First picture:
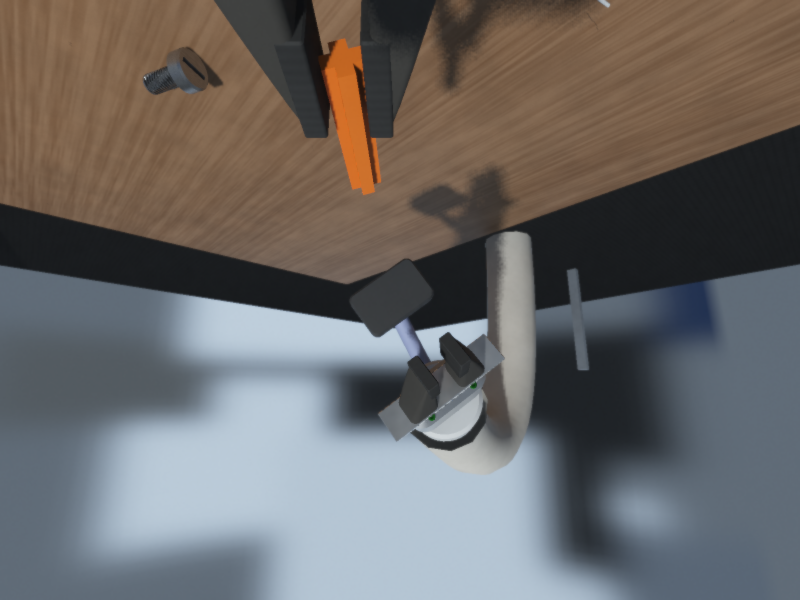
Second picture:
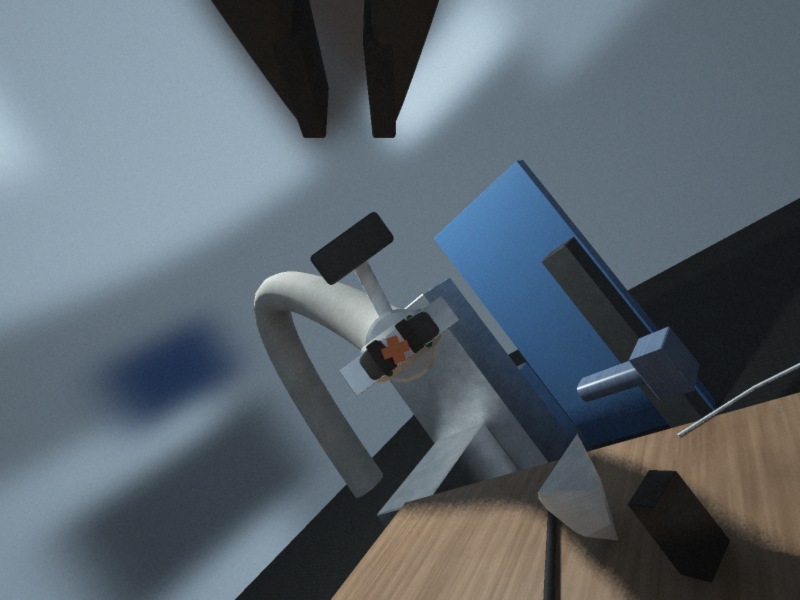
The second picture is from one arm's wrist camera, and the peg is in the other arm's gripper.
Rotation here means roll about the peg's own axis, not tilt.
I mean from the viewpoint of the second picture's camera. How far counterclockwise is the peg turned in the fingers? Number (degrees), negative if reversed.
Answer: -16
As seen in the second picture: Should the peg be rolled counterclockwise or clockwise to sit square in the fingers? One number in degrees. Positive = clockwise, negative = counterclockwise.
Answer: -16
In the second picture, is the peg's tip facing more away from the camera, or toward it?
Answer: Toward
